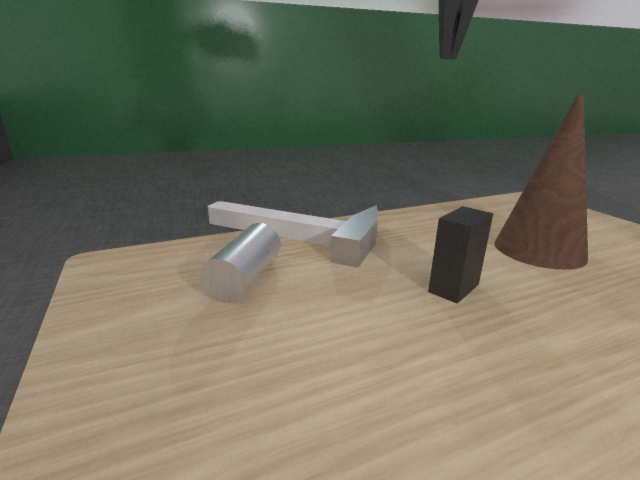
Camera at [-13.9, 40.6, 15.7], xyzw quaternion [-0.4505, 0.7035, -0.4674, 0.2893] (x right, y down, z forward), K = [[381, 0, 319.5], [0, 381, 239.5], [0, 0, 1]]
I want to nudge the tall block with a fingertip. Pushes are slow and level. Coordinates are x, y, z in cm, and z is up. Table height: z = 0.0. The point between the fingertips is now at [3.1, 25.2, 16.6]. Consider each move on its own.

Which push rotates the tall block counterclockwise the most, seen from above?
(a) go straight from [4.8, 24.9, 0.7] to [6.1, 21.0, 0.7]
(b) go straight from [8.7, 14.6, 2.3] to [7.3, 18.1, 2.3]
(b)
